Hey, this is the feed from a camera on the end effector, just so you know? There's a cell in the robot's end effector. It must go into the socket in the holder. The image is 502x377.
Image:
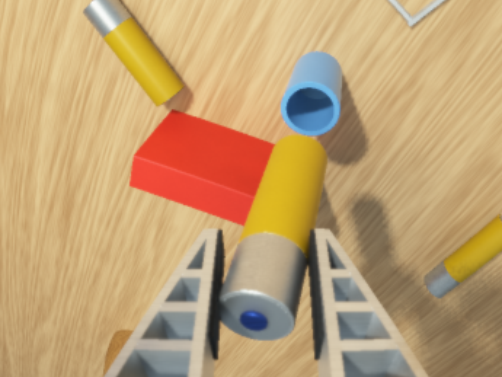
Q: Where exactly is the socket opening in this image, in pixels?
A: (310, 109)
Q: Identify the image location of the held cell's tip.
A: (299, 158)
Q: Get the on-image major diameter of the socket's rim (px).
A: 48 px
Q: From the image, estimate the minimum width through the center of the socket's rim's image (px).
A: 43 px
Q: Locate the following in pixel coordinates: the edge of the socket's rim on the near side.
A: (314, 88)
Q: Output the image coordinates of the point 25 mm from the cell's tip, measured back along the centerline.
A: (286, 205)
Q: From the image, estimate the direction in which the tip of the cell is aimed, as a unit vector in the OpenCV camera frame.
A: [0.21, -0.72, 0.67]
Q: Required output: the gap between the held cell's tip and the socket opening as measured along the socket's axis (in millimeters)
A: 43 mm
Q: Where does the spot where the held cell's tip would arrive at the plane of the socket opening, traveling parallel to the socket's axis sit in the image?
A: (310, 108)
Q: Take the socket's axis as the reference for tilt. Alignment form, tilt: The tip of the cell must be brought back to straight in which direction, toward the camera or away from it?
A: The tip must be brought back 5° away from the camera.
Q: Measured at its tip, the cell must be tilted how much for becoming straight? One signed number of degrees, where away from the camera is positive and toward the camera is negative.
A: +5°
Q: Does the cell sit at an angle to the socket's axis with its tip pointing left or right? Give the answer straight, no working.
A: right
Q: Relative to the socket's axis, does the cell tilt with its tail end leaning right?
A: no
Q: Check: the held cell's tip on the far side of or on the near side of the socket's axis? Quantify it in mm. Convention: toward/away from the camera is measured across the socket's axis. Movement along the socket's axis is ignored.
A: near side, 1 mm
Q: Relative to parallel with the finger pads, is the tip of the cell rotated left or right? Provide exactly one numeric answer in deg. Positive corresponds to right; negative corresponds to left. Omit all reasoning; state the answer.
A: 12
